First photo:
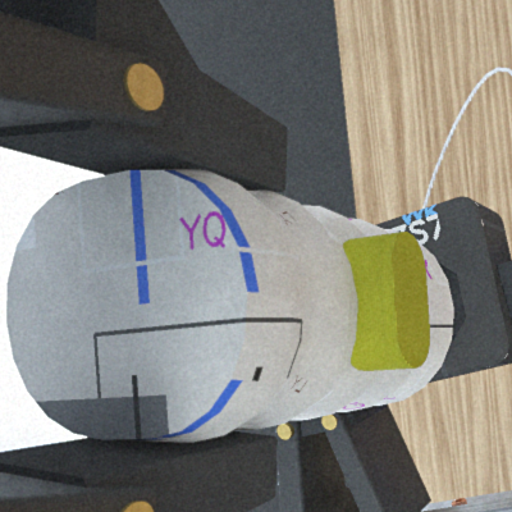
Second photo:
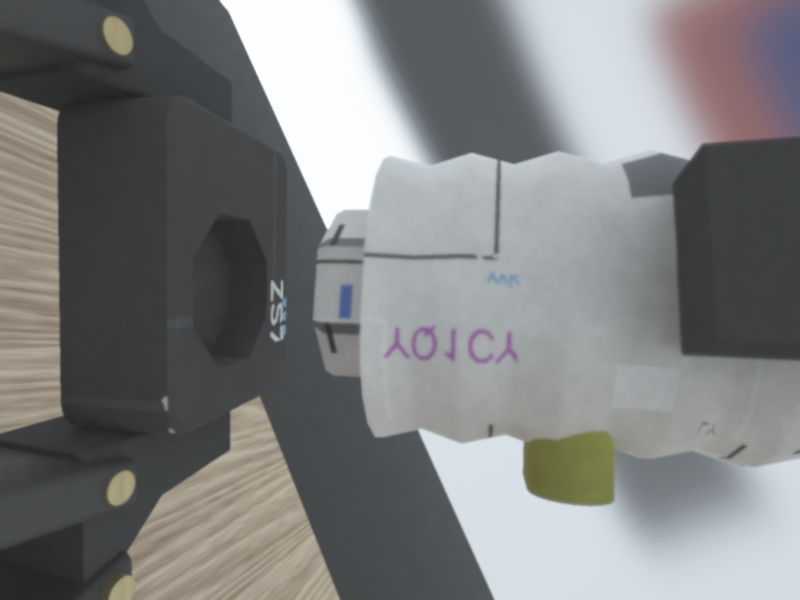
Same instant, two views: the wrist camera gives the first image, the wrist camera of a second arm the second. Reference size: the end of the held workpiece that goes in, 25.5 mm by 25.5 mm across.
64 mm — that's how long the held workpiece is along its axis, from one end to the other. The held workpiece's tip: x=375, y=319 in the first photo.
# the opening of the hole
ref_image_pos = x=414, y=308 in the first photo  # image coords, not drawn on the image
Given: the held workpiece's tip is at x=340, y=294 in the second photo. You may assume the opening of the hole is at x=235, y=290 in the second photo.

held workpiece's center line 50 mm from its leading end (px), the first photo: x=201, y=311
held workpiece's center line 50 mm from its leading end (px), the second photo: x=671, y=304
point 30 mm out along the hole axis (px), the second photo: x=402, y=295
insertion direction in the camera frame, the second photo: [-0.98, -0.03, 0.18]
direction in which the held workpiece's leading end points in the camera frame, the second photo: [-0.98, -0.03, 0.18]
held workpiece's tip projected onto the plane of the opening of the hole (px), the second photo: x=225, y=291
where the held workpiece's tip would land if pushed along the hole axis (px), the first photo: x=417, y=321
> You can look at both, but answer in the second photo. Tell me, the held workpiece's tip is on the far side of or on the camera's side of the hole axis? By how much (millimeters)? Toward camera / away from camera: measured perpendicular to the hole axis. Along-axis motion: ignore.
camera's side, 3 mm
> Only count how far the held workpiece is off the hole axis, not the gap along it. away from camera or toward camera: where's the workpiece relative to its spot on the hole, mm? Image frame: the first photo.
toward camera, 1 mm
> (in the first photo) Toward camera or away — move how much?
1 mm away from the camera.
